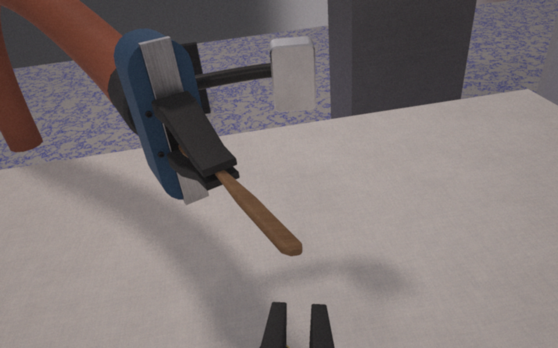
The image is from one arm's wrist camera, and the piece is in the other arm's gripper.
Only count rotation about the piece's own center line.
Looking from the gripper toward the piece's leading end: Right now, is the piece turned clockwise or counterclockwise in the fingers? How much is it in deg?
Counterclockwise, 22 degrees

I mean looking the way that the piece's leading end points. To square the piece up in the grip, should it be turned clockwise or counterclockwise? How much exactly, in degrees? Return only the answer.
Clockwise, 22 degrees
